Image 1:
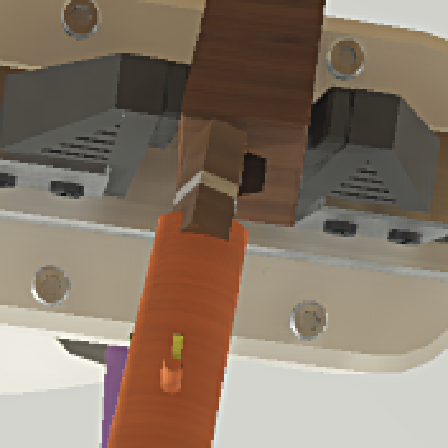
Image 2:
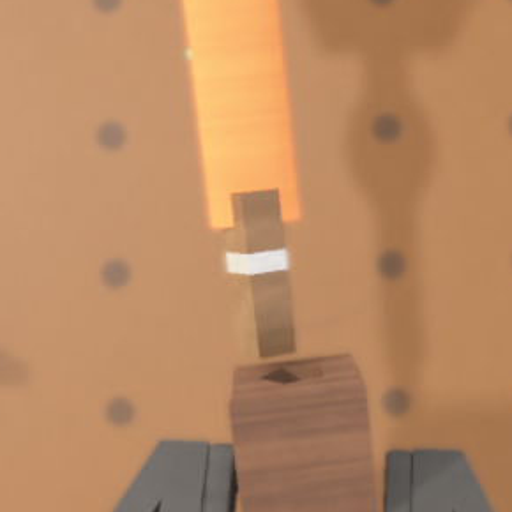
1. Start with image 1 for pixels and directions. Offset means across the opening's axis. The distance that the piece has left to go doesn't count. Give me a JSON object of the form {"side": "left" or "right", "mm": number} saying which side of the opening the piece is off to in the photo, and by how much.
{"side": "left", "mm": 2}
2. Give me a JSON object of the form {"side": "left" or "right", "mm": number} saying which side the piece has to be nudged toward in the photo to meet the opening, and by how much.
{"side": "right", "mm": 2}
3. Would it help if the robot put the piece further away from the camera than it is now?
Yes
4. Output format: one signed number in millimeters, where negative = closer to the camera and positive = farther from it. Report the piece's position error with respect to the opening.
-4
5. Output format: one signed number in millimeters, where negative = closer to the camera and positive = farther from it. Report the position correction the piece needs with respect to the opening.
4
